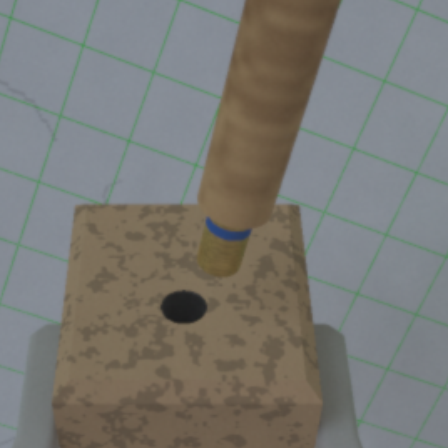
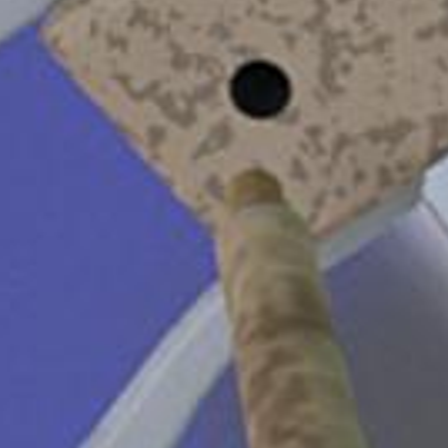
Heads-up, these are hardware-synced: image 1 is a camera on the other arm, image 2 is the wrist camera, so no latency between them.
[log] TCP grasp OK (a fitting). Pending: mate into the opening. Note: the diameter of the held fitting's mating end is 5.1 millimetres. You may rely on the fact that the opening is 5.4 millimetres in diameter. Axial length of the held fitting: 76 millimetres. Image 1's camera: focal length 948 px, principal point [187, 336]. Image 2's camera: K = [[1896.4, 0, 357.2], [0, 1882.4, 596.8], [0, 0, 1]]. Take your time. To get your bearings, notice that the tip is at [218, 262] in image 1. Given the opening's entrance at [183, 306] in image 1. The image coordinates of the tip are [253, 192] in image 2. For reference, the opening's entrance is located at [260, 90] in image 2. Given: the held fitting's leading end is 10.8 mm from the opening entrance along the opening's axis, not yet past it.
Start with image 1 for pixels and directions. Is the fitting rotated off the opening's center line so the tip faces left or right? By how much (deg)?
11 degrees left
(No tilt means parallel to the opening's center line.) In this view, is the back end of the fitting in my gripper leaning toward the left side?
No
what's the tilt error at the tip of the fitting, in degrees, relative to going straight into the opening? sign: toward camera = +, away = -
+4°
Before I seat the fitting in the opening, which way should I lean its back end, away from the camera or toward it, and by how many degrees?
Toward the camera, by 4 degrees.
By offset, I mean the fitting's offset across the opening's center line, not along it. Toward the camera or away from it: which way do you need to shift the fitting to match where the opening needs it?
Away
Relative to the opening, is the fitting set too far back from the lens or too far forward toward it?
Too far forward toward the lens, 3 mm.
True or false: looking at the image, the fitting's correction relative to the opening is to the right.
False
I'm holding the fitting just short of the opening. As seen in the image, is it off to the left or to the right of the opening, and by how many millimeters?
To the right, 4 mm
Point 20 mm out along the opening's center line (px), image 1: [183, 180]
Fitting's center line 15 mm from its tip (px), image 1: [249, 153]
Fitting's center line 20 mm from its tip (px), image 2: [281, 324]
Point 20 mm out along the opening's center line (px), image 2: [247, 184]
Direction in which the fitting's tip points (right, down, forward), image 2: [-0.15, -0.68, 0.72]
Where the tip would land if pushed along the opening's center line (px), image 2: [259, 142]
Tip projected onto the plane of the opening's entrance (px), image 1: [215, 326]
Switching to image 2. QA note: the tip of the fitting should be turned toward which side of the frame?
Right
